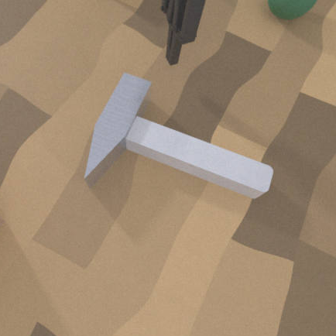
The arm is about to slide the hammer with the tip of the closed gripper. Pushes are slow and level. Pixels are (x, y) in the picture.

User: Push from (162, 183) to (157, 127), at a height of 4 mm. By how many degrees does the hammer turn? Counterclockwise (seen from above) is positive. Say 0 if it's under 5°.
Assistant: 43

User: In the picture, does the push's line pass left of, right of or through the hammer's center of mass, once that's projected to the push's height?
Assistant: Right of it

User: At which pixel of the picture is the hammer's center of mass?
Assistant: (124, 124)

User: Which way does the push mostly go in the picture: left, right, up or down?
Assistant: up
